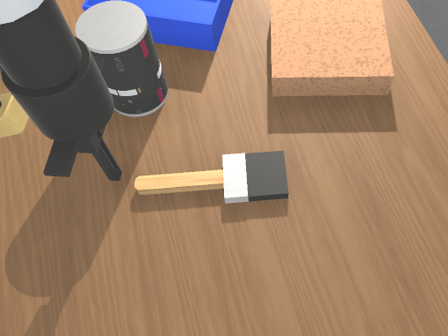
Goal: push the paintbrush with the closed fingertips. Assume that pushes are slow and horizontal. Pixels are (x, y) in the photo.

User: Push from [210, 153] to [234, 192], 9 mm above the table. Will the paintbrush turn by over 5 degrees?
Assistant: Yes
